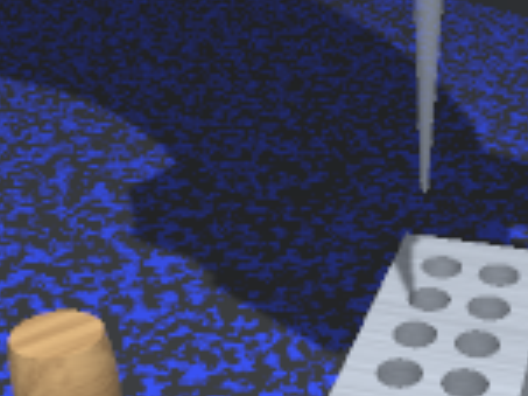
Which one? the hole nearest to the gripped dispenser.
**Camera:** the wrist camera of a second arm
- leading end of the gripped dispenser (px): [424, 190]
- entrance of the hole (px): [414, 334]
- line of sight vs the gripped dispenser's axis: 61.4°

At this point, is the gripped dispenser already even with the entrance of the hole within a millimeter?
no
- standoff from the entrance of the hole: 31.0 mm
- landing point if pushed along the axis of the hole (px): [420, 332]

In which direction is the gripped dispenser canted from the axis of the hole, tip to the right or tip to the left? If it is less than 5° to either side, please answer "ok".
ok
